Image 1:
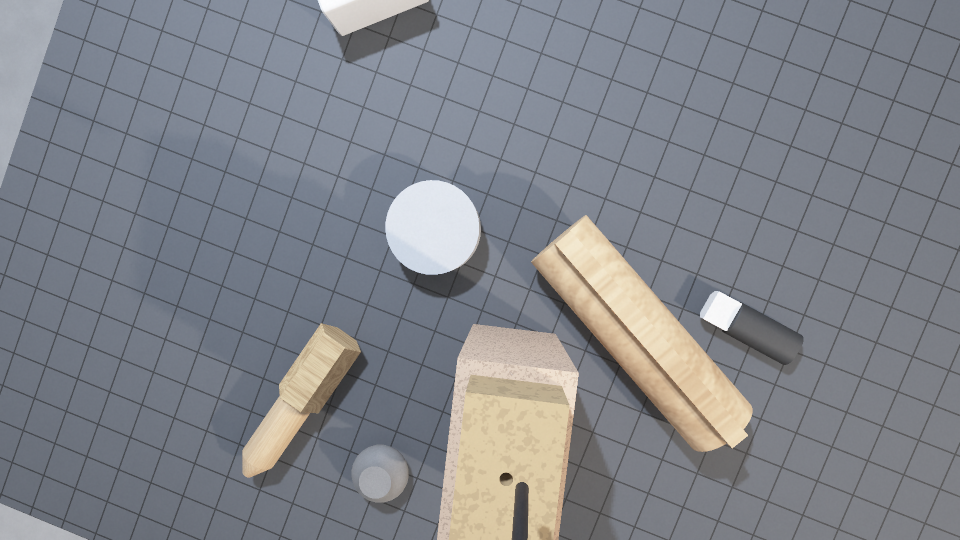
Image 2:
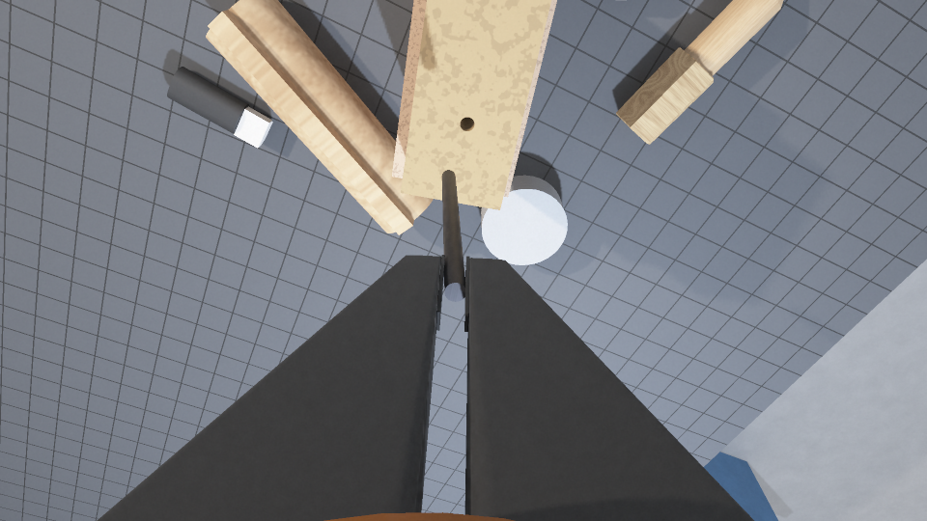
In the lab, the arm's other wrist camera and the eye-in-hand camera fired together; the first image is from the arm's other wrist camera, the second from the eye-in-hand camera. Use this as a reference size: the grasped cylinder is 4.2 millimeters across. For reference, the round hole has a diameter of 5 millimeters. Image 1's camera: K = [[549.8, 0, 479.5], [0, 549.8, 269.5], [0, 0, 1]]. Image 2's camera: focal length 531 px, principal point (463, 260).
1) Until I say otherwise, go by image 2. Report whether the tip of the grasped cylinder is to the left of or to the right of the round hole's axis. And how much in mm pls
5.0 mm left
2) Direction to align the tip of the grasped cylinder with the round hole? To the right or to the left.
Right
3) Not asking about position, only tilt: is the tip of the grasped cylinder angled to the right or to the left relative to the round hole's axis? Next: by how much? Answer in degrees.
3 degrees left
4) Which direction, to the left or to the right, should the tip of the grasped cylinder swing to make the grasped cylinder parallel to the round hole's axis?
Right
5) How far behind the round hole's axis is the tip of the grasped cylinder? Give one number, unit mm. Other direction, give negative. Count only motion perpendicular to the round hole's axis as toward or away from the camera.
8.7
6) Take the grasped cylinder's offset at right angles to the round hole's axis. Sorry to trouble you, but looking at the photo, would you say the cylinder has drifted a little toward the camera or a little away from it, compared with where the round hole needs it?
away
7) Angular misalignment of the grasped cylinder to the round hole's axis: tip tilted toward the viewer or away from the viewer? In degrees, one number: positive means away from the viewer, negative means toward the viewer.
4
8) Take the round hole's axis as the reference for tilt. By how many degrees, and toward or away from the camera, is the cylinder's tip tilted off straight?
4 degrees, away from the camera.
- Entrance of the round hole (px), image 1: (506, 479)
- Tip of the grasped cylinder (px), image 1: (522, 488)
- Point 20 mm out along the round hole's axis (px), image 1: (506, 504)
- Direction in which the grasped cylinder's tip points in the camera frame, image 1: [0.10, -0.10, 0.99]
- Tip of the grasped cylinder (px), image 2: (448, 176)
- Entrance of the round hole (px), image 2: (467, 124)
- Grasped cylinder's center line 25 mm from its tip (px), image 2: (450, 205)
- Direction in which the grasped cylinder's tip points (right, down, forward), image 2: [-0.04, -0.46, 0.89]
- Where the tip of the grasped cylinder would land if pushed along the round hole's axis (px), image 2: (451, 147)
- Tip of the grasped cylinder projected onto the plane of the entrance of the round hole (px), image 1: (519, 456)
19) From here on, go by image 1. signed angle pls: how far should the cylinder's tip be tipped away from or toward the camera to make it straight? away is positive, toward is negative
+4°
